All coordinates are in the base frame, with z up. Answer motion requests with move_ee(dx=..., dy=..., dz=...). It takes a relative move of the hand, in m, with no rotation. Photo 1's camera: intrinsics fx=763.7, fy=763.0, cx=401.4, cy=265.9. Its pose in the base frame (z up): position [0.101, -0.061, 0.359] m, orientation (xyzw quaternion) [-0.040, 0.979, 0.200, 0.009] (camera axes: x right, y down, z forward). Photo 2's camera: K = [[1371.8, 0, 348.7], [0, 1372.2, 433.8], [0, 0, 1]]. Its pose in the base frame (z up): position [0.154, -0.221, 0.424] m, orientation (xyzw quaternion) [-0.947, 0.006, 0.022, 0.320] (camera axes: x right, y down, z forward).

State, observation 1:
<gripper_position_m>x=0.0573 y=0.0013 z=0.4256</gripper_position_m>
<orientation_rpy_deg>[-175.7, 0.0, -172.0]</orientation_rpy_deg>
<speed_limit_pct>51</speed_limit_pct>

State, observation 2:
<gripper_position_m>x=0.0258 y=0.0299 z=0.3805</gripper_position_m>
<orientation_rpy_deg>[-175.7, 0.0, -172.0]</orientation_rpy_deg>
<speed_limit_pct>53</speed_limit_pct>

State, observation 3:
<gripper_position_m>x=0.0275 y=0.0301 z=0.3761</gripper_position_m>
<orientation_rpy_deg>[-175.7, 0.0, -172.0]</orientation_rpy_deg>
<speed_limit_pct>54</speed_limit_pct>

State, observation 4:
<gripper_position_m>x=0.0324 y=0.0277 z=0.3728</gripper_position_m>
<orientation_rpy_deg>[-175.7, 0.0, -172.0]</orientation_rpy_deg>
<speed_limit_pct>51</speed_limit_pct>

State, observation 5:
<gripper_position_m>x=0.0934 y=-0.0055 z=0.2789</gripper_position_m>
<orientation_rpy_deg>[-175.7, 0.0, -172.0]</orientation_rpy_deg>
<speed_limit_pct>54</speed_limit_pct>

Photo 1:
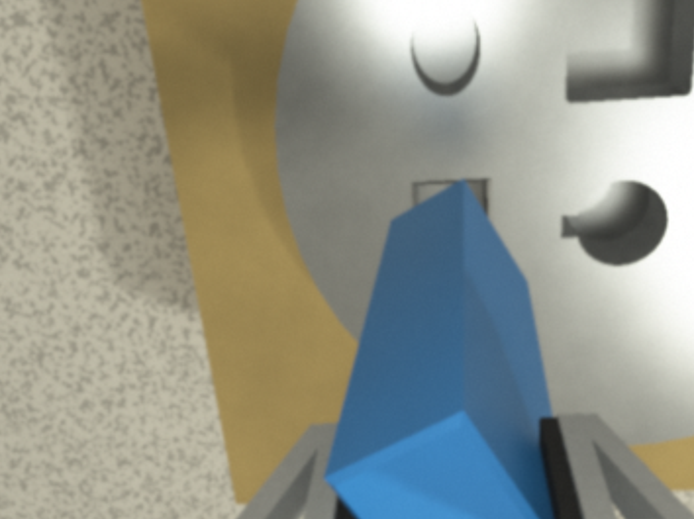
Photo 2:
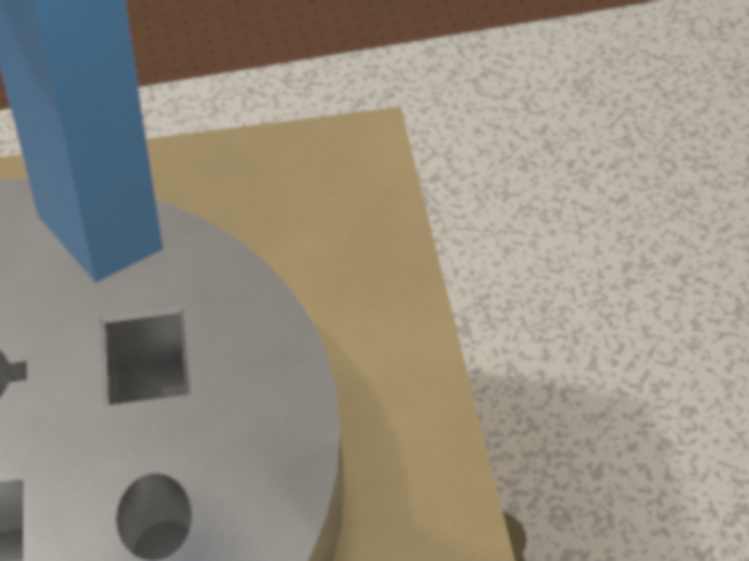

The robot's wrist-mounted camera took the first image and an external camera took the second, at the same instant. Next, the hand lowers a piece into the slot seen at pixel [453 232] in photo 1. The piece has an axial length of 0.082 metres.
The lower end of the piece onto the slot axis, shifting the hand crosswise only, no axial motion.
move_ee(dx=-0.0025, dy=0.0195, dz=0.0000)

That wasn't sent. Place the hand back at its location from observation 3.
move_ee(dx=-0.0659, dy=0.0356, dz=0.0972)
